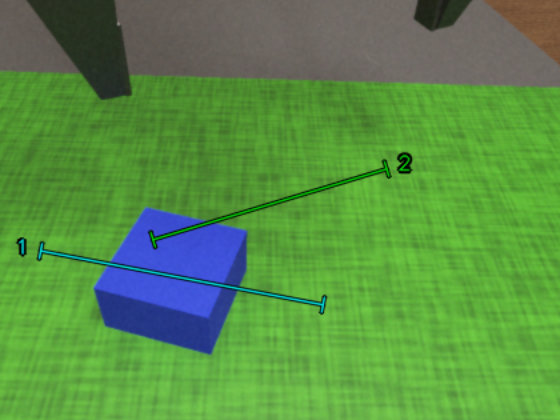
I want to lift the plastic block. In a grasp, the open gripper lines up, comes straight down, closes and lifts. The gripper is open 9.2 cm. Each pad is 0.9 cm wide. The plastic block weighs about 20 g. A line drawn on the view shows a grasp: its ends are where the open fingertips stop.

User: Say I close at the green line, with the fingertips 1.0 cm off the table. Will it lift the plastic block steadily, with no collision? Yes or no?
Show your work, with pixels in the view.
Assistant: Open fingertips: (153, 239) and (386, 169)
Way in: a finger hits the plastic block at (144, 214).
Answer: No
